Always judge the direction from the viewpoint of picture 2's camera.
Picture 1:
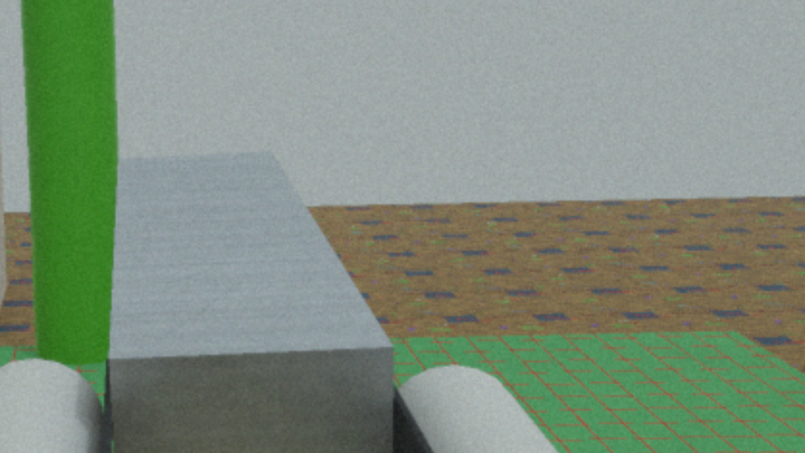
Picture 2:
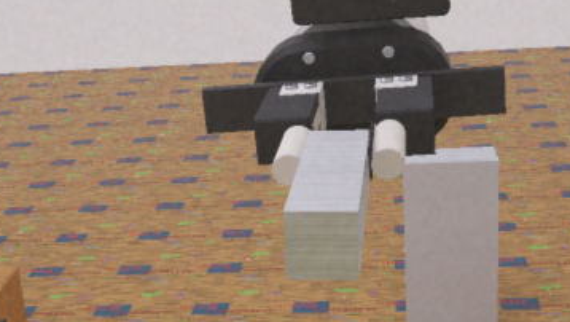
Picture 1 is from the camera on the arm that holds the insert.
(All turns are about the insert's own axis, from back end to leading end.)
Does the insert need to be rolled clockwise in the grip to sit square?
No
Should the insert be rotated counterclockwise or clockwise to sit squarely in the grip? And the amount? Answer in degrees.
Counterclockwise, 4°
